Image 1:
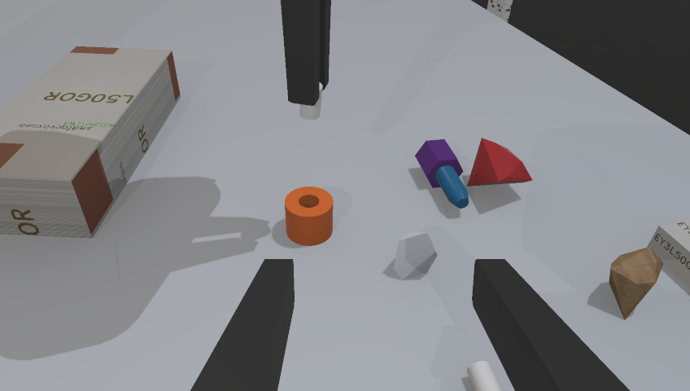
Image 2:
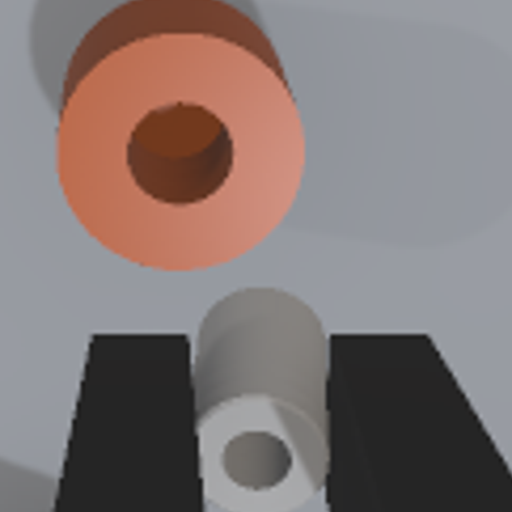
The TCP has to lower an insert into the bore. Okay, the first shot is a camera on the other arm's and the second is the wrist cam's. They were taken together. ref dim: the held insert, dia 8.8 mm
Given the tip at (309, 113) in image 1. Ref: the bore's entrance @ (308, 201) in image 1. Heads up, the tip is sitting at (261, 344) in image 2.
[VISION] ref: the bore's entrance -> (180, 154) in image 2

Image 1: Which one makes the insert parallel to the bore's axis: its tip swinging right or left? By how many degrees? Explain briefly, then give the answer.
Tip at (309, 113)
10 mm back along its center line: (311, 94)
If it were straight, that would be at (309, 92)
The difference has a component of 1.8 px right
At about 2.41 px/mm, that's 1.8 / 2.41 = 0.7 mm
Its rear end leans asin(0.7 / 10) = 4° that way, so its tip points left
Answer: Right, 4°
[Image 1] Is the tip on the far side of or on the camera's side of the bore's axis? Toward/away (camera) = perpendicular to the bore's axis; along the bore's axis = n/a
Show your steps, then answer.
Image 1: tip at (309, 113), bore at (308, 201)
Image 2: tip at (261, 344), bore at (180, 154)
Let g be the gap along the axis, d the offset away from image 1's camera, and s the offset to the right in image 1
s ≈ 1.1 mm
In image 1 it looks 37.2 mm out along the axis: 0.78 g + 0.62 d = 37.2
In image 2 it looks 4.1 mm across the axis (right is positive): 0.98 d + 0.19 s = 4.1
Solving: g = 44.5 mm, d = 4.0 mm
Answer: Far side
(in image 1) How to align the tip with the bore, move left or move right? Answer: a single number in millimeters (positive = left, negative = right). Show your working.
Tip at (309, 113), bore at (308, 201)
Gap along the axis ≈ 44.5 mm
Pushed straight in, it lands at (311, 195)
Its miss has a component of 2.3 px right
Scale that way ≈ 2.1 px/mm
Offset = 2.3 / 2.1 = 1.1 mm
Answer: 1.1
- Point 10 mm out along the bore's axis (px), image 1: (308, 184)
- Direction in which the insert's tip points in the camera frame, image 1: [-0.11, 0.71, 0.70]
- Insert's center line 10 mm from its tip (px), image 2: (258, 422)
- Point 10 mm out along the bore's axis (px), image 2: (183, 187)
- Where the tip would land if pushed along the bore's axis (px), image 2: (225, 152)
